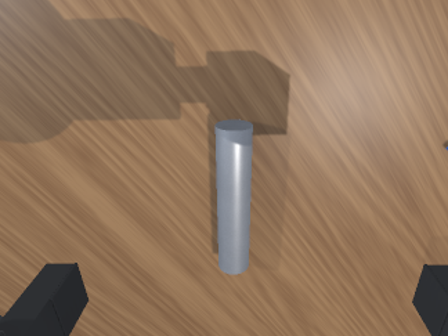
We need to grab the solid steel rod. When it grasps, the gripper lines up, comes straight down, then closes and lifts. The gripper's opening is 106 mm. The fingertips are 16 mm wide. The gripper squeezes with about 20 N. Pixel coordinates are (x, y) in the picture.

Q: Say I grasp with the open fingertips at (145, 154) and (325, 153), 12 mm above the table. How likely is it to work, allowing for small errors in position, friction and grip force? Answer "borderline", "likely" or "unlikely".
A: borderline
